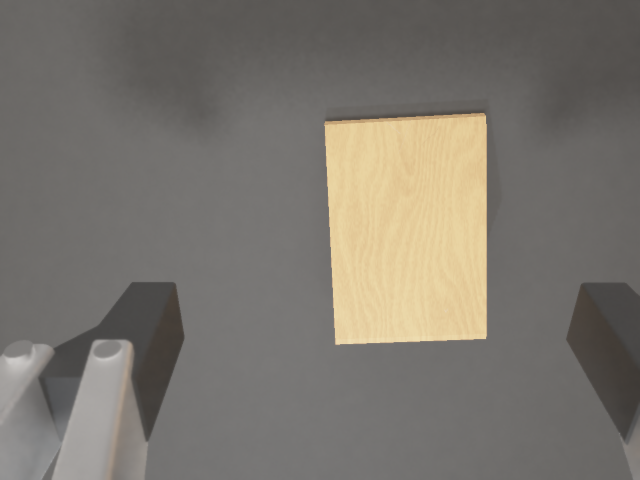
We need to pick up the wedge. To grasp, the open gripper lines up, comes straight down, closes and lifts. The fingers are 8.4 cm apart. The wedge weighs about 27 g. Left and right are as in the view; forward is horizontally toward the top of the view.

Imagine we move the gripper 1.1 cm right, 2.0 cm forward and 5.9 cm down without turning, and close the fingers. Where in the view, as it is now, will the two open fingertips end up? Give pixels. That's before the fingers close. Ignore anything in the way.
(257, 130) and (550, 129)

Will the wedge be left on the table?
Yes

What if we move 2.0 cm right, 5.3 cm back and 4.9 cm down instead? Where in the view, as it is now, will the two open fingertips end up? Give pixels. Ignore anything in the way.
(292, 348) and (543, 349)

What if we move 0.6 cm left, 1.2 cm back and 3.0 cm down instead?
(188, 279) and (497, 279)

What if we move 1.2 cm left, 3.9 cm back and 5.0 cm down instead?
(193, 313) and (451, 314)

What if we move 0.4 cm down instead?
(185, 301) and (567, 302)
